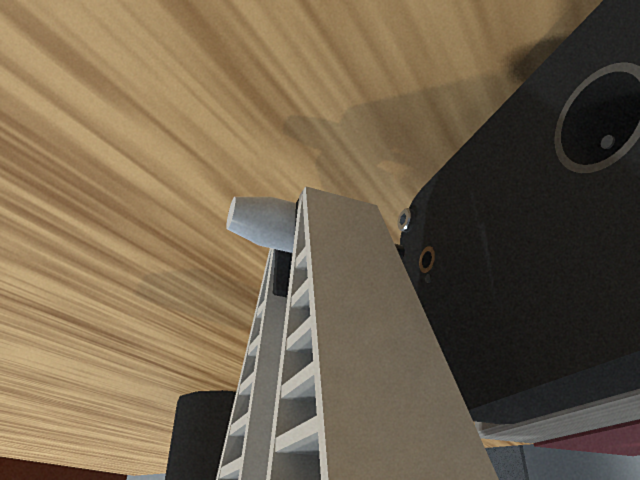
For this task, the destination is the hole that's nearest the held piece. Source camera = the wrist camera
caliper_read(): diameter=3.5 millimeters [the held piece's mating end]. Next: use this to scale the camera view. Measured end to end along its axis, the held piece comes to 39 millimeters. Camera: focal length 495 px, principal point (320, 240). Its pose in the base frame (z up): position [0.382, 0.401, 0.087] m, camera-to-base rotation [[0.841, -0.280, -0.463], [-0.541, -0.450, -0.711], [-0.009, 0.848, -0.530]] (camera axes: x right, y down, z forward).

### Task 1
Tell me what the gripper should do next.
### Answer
It's lined up and straight, so guide it straight in.
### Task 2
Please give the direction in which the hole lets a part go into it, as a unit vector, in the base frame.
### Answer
[0.57, -0.82, 0.00]
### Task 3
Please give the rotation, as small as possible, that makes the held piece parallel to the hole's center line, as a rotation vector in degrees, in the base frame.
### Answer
[0, 0, 0]
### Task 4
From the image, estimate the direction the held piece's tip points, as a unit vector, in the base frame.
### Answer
[0.57, -0.82, 0.00]
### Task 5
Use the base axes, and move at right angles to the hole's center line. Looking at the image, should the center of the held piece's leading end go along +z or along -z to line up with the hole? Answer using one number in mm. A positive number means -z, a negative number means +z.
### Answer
-0.1
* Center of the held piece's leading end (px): (402, 253)
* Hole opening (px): (426, 259)
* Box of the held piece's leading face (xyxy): [399, 247, 404, 258]
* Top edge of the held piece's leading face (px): (403, 247)
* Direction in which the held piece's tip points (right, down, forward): [0.92, 0.21, 0.32]
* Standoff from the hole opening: 6.5 mm
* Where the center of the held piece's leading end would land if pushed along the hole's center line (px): (427, 259)
